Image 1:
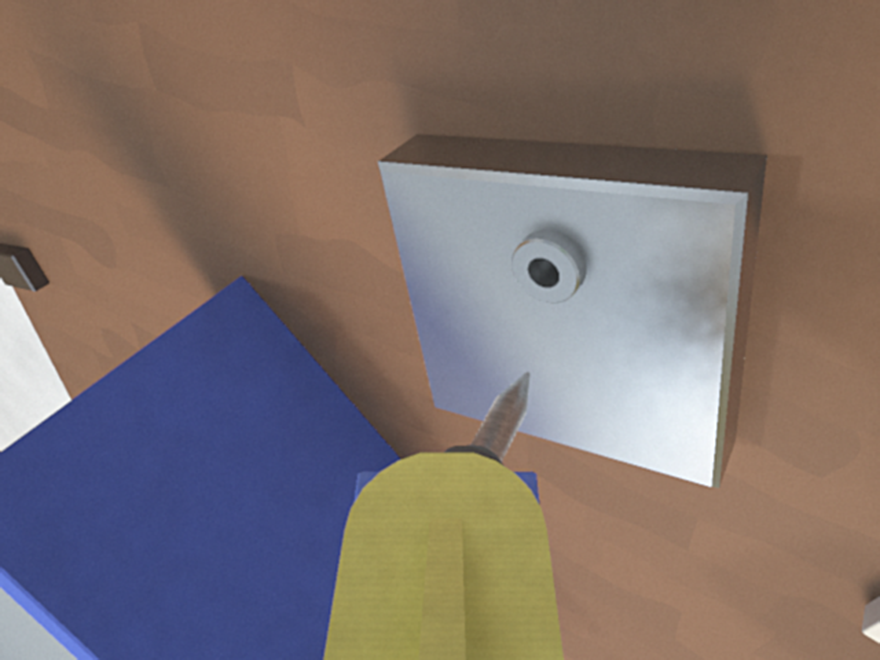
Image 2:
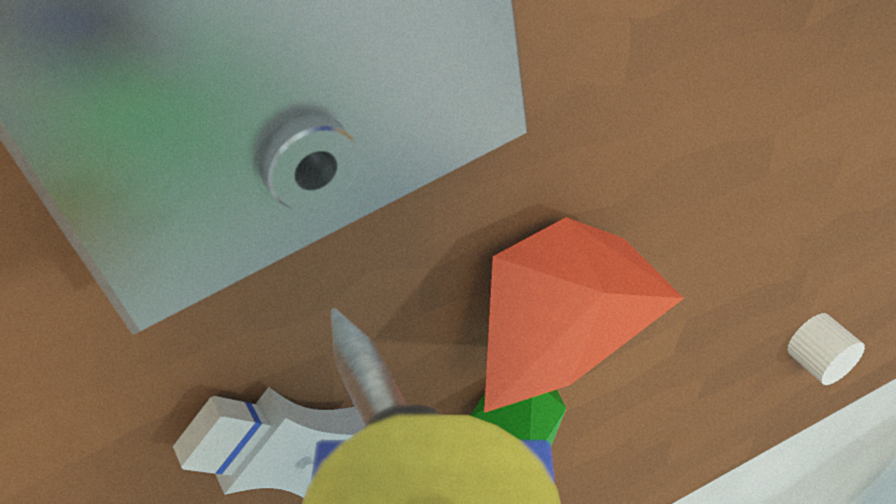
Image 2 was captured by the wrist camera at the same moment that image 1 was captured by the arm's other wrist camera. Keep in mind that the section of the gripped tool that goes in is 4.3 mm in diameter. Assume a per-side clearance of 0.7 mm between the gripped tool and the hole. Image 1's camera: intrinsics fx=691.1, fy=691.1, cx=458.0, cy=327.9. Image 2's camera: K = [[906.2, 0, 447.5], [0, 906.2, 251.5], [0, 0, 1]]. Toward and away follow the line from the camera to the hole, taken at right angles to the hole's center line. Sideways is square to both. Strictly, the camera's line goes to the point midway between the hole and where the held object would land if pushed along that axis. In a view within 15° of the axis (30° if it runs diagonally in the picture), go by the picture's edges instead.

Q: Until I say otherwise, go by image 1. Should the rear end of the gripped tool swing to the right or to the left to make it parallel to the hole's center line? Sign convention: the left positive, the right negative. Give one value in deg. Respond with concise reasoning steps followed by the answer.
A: Tip at (528, 373)
10 mm back along its center line: (500, 425)
If it were straight, that would be at (493, 421)
The difference has a component of 7.8 px to the right
At about 8.06 px/mm, that's 7.8 / 8.06 = 1.0 mm
Its rear end leans asin(1.0 / 10) = 6° that way, so its tip points to the left
Answer: 6
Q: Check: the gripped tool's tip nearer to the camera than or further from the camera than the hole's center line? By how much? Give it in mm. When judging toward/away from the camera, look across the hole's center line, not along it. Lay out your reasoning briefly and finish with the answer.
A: Image 1: tip at (528, 373), hole at (543, 273)
Image 2: tip at (333, 310), hole at (316, 170)
Let g be the gap along the axis, d the offset away from image 1's camera, and s the offset to the right in image 1
s ≈ 7.1 mm
In image 1 it looks 11.7 mm out along the axis: 0.65 g + 0.76 d - 0.04 s = 11.7
In image 2 it looks 12.4 mm out along the axis: 0.66 g - 0.51 d - 0.56 s = 12.4
Solving: g = 22.3 mm, d = -3.3 mm
Answer: nearer, 3.3 mm
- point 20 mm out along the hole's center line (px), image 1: (484, 345)
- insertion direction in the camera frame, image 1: [0.50, -0.56, 0.66]
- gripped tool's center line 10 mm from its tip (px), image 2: (367, 379)
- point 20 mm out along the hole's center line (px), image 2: (391, 269)
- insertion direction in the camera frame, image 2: [-0.50, -0.59, 0.64]
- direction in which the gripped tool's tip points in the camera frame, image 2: [-0.41, -0.61, 0.68]
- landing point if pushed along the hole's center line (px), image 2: (255, 192)
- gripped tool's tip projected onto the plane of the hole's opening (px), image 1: (589, 286)
